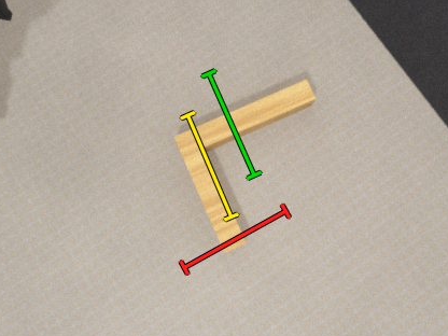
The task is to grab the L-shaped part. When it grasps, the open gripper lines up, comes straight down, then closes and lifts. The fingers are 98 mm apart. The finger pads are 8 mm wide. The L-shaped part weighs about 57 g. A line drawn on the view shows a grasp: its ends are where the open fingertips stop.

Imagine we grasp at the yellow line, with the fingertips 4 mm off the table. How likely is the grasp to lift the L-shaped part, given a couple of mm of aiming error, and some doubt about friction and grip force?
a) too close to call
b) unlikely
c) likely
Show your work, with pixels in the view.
Open fingertips: (187, 115) and (231, 216)
Way in: a finger hits the L-shaped part at (227, 219).
Answer: b
